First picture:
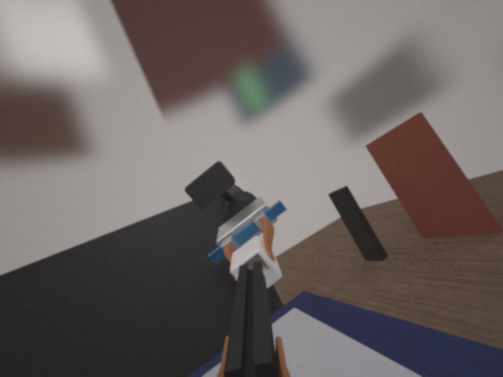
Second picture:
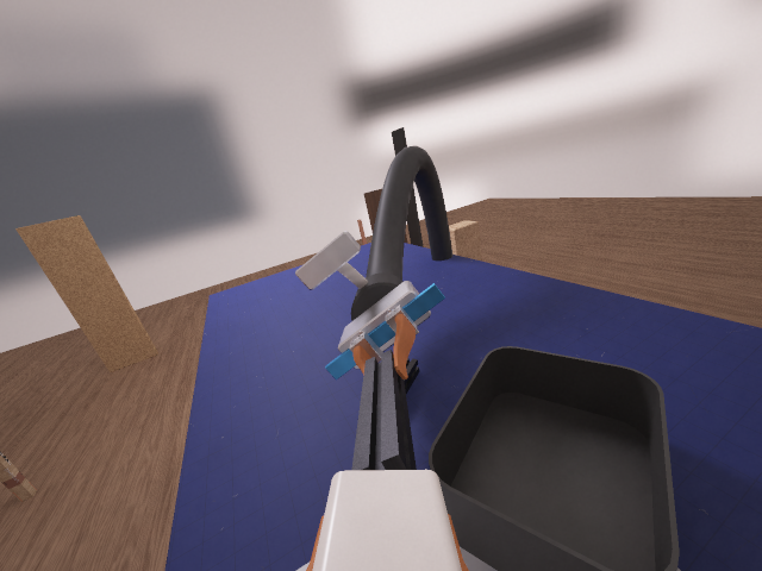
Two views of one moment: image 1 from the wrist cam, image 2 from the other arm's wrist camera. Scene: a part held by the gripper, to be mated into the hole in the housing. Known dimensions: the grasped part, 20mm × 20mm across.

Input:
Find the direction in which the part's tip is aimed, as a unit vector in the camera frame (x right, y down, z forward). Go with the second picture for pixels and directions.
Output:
[0.00, 0.18, -0.98]
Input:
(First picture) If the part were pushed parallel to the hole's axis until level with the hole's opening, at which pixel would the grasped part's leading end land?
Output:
x=252, y=269
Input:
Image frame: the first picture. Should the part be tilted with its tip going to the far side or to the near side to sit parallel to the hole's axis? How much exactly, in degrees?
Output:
near side, 3.1 degrees
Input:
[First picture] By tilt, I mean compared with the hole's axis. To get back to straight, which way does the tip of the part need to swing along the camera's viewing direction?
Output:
Toward the camera
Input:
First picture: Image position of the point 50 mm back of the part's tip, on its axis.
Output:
x=252, y=309
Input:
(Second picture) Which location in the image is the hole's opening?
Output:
x=376, y=501
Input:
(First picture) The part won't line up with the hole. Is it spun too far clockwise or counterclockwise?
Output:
It's spun 24.2° too far clockwise.
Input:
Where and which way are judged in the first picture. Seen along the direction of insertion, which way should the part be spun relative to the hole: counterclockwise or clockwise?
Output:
It should be spun counterclockwise.
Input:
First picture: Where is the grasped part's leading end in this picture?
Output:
x=252, y=273
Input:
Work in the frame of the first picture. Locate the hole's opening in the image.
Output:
x=255, y=268
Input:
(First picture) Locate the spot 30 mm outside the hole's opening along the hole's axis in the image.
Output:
x=258, y=286
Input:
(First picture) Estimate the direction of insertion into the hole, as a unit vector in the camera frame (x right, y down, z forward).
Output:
[-0.04, -0.09, 1.00]
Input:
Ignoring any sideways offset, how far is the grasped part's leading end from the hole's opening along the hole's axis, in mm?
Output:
7.0 mm
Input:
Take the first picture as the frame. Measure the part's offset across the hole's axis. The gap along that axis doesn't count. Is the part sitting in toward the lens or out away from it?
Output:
out
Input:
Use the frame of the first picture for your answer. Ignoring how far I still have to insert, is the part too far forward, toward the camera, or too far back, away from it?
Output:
It's too far back.
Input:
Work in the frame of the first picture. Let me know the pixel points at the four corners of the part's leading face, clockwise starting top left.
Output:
x=239, y=265, x=260, y=260, x=266, y=281, x=244, y=286
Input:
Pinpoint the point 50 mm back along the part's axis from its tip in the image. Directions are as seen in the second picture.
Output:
x=384, y=408
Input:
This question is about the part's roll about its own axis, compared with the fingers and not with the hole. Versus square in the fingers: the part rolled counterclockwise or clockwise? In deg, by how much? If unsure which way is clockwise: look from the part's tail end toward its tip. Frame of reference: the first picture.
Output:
counterclockwise, 13.5 degrees
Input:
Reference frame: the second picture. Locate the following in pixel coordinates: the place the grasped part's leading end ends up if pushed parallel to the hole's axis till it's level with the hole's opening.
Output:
x=386, y=499
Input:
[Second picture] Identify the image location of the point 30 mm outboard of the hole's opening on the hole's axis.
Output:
x=377, y=447
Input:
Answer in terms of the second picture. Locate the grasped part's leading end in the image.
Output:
x=385, y=484
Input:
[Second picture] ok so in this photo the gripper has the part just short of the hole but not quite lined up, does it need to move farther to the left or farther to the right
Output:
farther to the left
